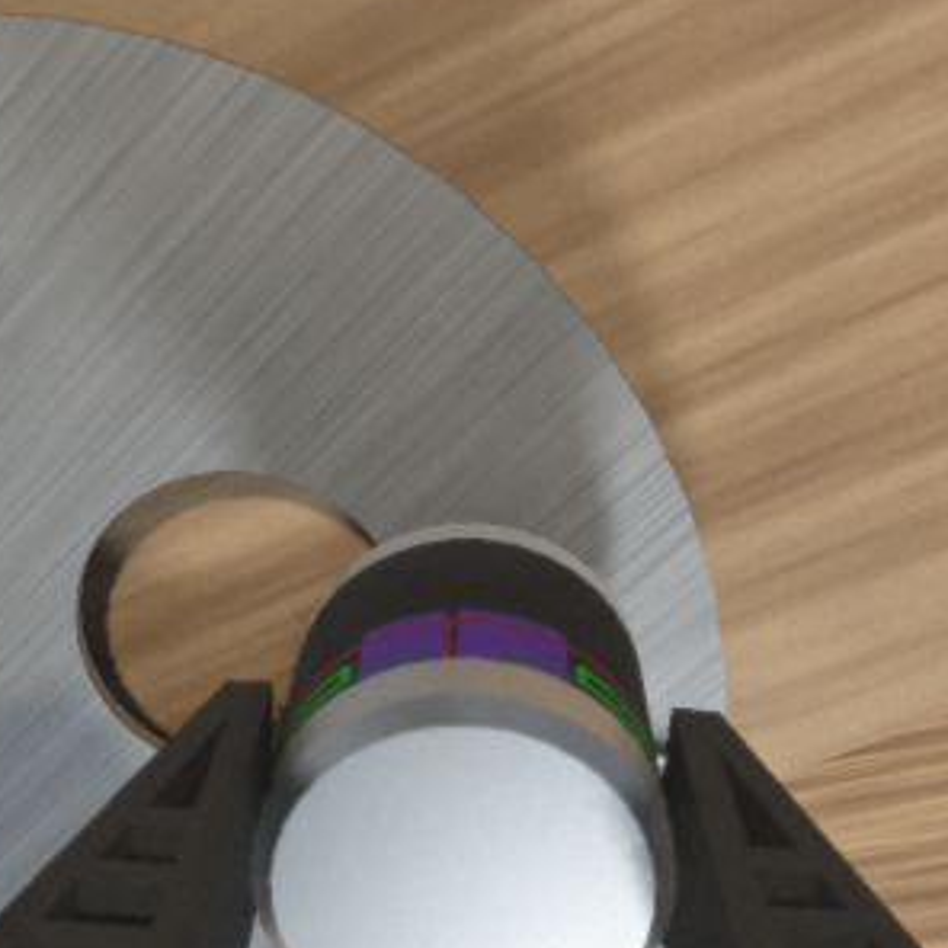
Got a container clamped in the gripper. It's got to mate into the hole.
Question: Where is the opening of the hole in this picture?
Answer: (240, 630)

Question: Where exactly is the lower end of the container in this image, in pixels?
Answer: (467, 675)

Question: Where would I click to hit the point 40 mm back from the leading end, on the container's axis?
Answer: (461, 873)

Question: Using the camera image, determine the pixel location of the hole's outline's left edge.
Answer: (75, 601)

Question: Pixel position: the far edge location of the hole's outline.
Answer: (219, 773)

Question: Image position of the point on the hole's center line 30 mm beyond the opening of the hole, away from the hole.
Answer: (200, 754)

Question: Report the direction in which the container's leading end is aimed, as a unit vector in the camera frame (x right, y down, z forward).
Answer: [0.07, -0.44, 0.89]

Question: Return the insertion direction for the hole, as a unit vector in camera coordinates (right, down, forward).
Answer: [0.07, -0.44, 0.89]

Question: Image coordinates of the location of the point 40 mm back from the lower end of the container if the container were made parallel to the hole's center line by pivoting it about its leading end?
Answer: (461, 873)

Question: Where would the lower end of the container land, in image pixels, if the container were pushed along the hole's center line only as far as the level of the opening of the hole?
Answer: (468, 639)

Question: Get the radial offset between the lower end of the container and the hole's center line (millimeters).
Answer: 26.0 mm
